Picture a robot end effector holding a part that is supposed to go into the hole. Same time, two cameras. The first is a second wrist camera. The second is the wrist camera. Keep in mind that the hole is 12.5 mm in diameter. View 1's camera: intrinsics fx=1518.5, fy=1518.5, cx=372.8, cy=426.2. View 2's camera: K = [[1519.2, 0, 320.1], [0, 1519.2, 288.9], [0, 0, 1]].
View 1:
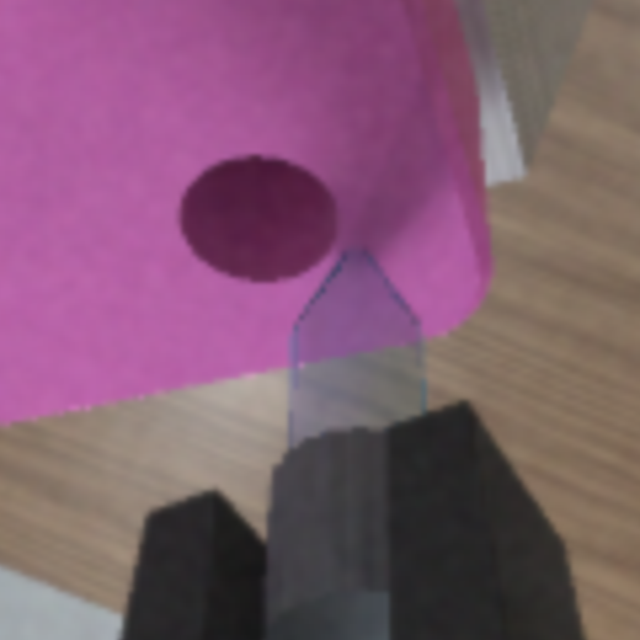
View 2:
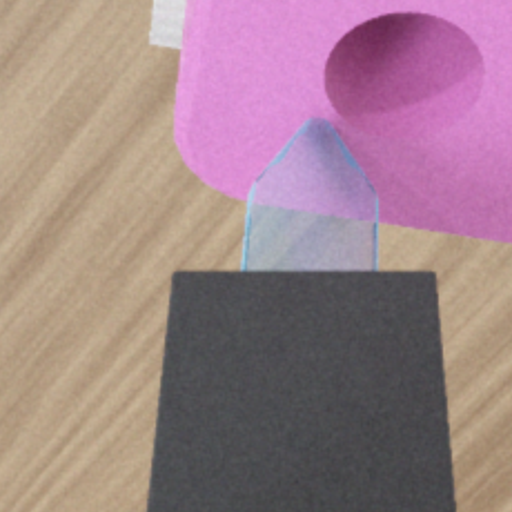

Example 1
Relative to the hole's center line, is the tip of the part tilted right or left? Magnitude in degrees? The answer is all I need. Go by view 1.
left, 0.9°

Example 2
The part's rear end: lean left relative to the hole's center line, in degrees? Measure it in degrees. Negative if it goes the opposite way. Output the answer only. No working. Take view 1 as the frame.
-0.9

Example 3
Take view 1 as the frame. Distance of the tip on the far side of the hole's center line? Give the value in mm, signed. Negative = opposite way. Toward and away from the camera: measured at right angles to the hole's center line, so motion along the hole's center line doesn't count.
3.2

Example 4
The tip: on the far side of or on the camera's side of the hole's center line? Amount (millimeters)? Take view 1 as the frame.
far side, 3.2 mm

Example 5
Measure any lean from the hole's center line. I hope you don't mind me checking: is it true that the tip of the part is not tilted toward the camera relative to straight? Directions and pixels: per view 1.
No
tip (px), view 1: (356, 259)
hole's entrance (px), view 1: (259, 221)
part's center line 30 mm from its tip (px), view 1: (359, 564)
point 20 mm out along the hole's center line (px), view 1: (244, 405)
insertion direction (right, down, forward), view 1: [0.00, -0.73, 0.69]
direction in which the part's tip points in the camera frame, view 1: [-0.01, -0.75, 0.67]
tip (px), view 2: (317, 128)
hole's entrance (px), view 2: (404, 77)
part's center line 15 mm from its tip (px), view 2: (310, 263)
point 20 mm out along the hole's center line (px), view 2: (415, 262)
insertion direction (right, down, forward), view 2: [0.00, -0.73, 0.69]
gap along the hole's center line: 0.2 mm
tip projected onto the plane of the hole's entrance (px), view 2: (317, 127)
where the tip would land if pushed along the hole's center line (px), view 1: (356, 257)
